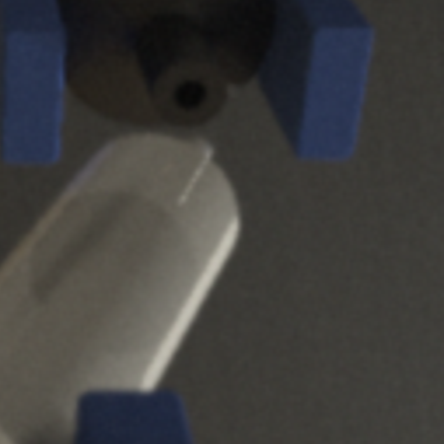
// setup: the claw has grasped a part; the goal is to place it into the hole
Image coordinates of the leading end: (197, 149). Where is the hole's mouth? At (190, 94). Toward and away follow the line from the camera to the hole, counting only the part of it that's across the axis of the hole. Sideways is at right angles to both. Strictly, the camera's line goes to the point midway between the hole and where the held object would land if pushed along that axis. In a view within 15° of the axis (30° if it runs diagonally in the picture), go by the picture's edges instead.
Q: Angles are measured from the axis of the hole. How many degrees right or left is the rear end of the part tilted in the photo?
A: 22° left.

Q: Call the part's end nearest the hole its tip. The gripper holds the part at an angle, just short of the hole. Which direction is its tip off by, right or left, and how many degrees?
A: Right, 22 degrees

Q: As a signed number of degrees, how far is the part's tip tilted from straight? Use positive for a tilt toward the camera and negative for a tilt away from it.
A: -15°
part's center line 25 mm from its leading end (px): (147, 222)
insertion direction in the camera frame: [0.00, -0.48, 0.88]
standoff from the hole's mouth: 16.2 mm
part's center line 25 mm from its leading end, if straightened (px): (235, 242)
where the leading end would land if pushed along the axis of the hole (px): (177, 98)
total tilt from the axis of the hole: 27 degrees
